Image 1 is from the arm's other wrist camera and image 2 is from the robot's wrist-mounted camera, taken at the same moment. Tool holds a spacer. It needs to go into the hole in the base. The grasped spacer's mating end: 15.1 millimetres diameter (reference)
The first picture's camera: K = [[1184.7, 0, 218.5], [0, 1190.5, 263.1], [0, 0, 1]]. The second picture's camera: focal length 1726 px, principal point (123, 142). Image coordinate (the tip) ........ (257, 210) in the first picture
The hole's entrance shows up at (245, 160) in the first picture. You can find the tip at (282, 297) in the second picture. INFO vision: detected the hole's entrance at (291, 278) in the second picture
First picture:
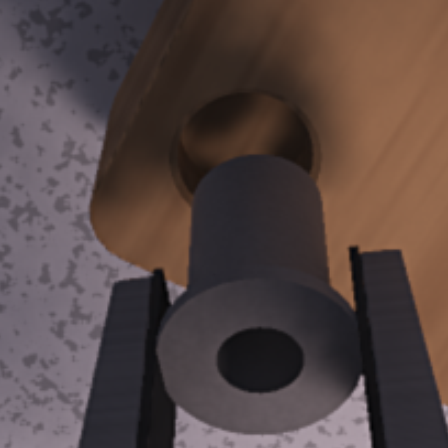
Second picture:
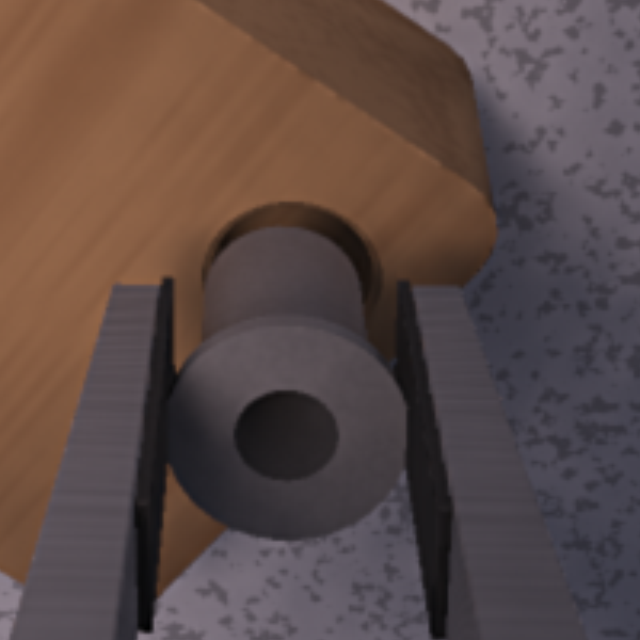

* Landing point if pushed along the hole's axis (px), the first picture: (255, 181)
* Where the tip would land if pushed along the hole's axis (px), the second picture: (283, 254)
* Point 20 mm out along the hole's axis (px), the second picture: (288, 400)
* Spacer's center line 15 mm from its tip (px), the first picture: (258, 292)
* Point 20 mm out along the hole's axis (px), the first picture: (248, 239)
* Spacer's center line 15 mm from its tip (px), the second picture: (284, 373)
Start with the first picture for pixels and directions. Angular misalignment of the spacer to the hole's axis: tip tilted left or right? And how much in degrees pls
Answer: Right, 1 degree
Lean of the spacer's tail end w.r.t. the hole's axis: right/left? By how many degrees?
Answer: Left, 1 degree
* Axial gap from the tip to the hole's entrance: 7.8 mm
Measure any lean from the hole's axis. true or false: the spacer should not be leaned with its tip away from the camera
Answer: false
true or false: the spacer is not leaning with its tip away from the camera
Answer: true
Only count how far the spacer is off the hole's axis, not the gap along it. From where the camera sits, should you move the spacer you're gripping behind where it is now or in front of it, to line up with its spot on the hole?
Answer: In front
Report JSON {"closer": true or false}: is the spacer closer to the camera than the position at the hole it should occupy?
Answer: {"closer": false}
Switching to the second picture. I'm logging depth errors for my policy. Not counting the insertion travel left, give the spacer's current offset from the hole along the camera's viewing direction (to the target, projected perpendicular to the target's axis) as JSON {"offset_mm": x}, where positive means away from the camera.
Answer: {"offset_mm": -2.9}
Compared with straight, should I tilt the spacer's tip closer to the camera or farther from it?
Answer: Closer to the camera.
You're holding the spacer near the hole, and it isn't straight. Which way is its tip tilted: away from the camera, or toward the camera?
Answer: away
